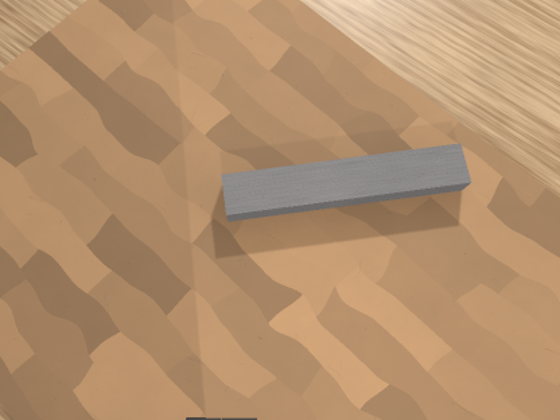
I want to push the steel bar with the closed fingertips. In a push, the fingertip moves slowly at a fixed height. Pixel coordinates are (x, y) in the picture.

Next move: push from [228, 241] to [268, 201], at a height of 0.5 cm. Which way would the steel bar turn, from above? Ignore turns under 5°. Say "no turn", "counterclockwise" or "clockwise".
clockwise
